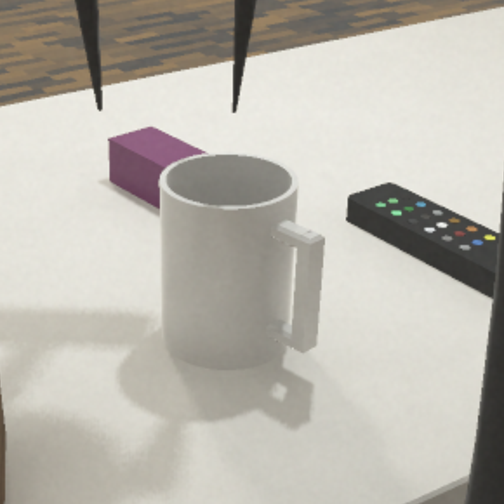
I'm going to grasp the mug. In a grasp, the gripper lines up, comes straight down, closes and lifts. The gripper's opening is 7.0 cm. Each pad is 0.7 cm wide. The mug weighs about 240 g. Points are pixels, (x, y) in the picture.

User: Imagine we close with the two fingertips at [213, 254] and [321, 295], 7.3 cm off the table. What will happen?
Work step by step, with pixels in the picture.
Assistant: Way in: a finger hits the mug at [208, 207].
Answer: A finger hits the mug on the way in.
